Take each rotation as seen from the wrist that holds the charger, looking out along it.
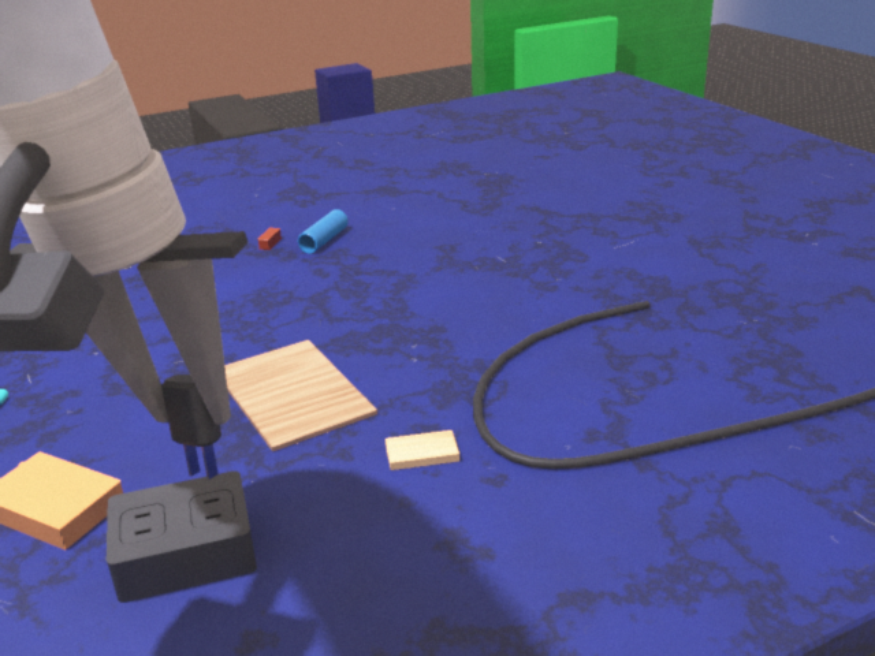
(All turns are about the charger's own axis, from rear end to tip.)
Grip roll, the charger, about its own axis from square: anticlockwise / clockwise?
clockwise

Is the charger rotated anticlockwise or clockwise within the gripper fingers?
clockwise
